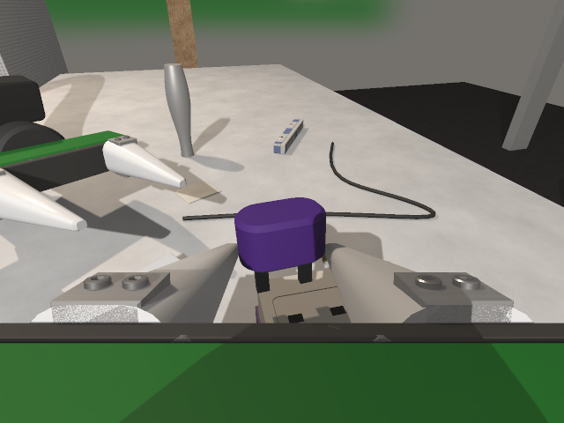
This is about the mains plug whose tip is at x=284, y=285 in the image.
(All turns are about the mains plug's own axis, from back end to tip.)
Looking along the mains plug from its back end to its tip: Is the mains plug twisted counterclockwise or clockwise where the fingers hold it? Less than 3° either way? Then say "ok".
Counterclockwise
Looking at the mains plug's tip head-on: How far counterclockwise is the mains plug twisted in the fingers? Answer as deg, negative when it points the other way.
-15
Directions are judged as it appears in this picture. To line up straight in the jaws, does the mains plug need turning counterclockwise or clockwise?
Clockwise
